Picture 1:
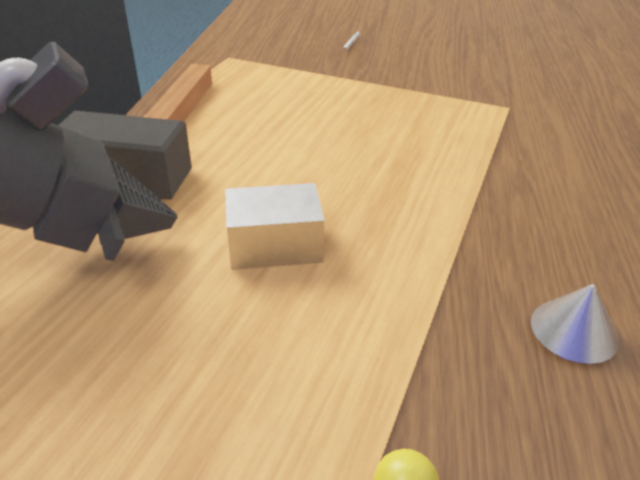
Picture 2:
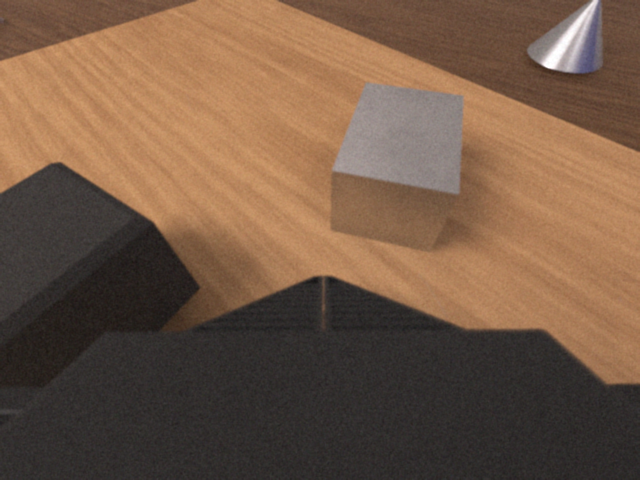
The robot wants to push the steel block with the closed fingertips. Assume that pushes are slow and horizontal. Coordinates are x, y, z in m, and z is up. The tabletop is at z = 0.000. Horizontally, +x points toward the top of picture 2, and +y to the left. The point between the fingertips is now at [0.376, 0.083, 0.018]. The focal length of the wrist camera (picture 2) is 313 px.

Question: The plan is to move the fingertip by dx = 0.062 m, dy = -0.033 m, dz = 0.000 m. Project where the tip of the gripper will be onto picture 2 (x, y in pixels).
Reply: [393, 168]

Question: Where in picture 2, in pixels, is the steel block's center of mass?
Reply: [396, 163]

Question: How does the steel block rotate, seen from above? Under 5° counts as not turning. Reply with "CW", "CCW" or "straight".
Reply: straight
